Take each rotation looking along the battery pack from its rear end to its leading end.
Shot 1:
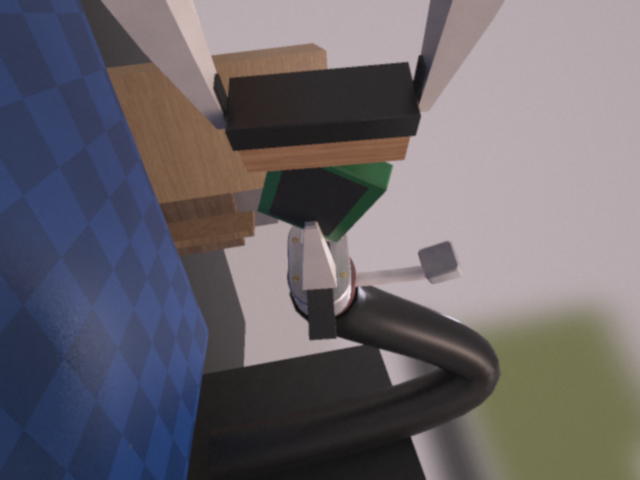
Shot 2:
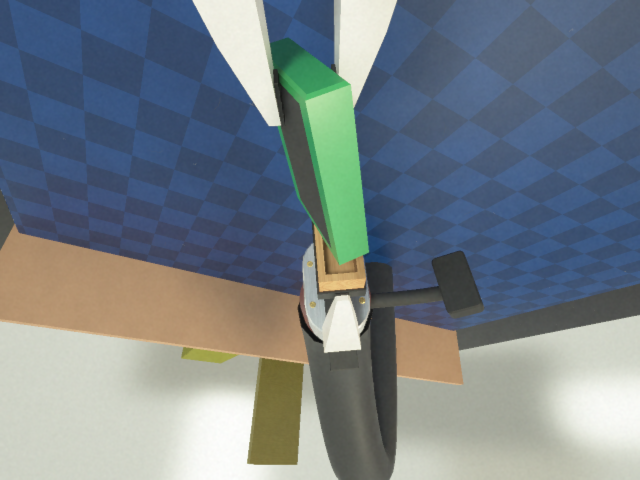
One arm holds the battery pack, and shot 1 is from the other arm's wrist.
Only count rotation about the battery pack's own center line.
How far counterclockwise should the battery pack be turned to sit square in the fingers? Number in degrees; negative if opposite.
-18.9
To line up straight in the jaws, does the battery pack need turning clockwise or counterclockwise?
Clockwise
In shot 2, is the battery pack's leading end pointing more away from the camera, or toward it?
Away
